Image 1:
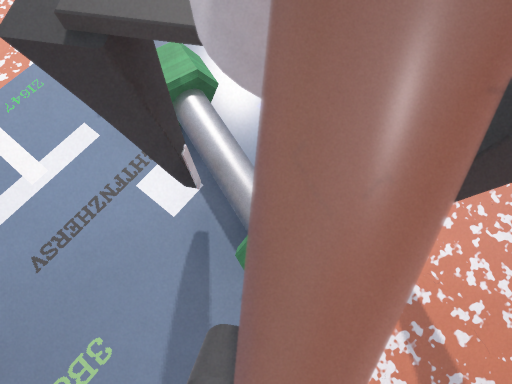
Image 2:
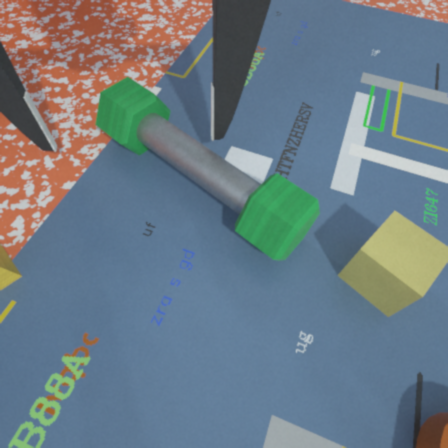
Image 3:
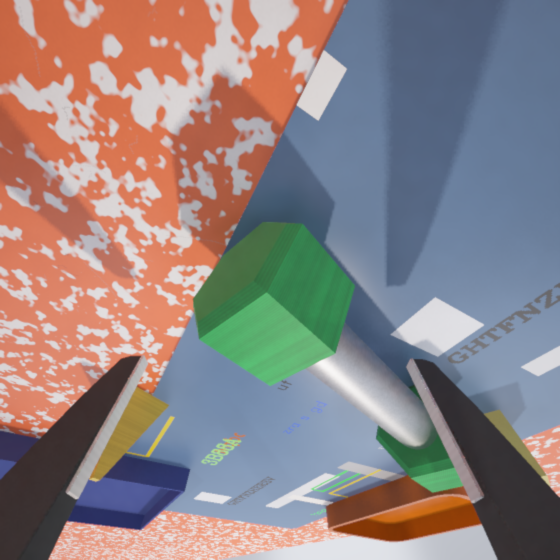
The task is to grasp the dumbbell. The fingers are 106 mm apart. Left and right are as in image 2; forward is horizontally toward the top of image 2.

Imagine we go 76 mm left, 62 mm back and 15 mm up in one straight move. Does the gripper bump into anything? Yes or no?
Yes
